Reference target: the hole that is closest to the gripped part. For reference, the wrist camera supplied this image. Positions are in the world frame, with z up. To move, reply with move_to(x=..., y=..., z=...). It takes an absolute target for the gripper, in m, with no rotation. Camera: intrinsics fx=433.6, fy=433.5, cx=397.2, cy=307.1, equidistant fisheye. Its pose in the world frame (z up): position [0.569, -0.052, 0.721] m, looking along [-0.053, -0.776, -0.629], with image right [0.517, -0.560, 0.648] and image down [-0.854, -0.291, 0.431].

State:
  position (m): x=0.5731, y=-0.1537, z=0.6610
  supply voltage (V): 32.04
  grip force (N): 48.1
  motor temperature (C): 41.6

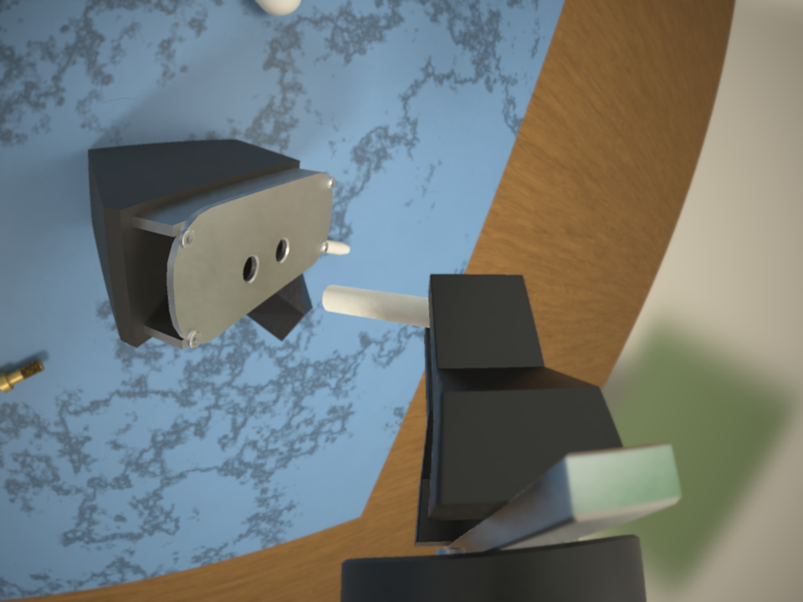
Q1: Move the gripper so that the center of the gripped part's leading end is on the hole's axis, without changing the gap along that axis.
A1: move_to(x=0.5754, y=-0.1507, z=0.6619)
